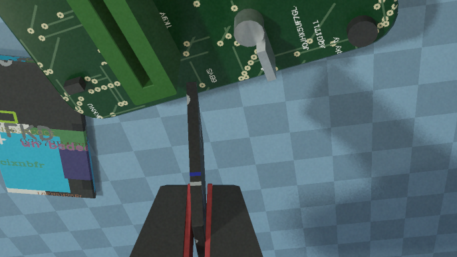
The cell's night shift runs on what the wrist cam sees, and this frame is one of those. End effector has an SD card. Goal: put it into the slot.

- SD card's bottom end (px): (195, 114)
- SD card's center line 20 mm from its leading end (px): (199, 194)
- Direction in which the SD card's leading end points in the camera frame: [-0.08, -0.90, 0.42]
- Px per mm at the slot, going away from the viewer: 4.0
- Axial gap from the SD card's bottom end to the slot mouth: 4.3 mm
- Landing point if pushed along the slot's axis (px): (196, 101)
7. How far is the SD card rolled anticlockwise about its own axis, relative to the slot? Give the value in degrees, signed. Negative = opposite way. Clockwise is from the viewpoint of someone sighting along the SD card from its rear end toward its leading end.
-19
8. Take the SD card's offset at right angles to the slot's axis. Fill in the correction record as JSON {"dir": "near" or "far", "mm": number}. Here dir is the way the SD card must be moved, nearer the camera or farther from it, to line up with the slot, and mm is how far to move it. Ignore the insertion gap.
{"dir": "near", "mm": 12.0}
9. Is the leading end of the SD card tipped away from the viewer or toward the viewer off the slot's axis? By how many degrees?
Toward, 13°
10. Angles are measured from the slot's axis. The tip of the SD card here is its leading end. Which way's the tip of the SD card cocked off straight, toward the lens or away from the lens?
Toward
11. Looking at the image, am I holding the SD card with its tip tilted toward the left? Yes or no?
Yes
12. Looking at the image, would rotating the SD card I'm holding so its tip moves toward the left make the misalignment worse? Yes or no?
Yes
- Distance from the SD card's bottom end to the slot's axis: 21.6 mm
